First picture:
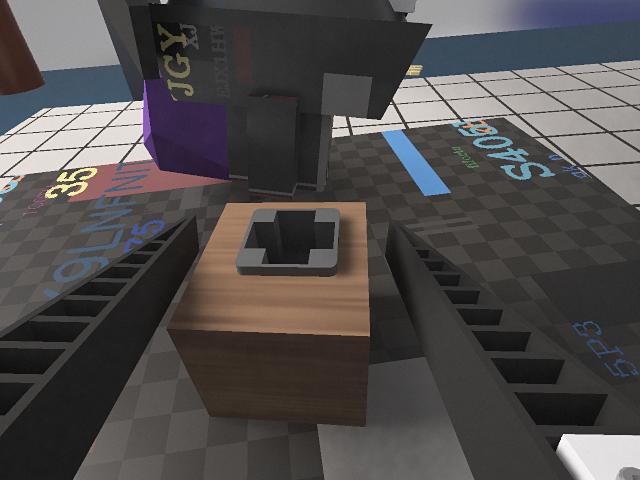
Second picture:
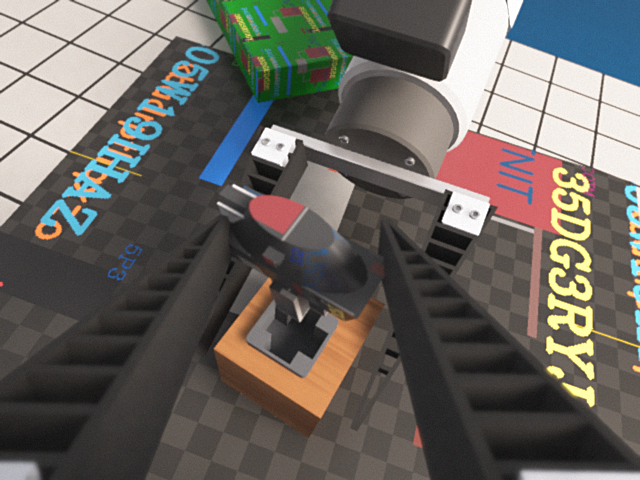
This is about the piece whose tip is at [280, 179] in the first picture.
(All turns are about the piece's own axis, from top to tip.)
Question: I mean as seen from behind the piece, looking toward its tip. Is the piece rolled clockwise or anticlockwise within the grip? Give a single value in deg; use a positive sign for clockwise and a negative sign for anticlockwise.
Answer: 31.8
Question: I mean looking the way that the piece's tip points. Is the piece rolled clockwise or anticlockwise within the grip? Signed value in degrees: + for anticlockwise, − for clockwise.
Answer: -31.8
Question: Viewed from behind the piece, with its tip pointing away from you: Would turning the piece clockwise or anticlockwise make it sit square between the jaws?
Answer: Anticlockwise
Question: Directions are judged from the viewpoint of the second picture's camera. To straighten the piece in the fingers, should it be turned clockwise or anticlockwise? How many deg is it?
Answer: Anticlockwise, 31.8 degrees
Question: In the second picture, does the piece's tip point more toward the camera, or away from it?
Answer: Away
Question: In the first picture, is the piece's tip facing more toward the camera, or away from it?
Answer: Away
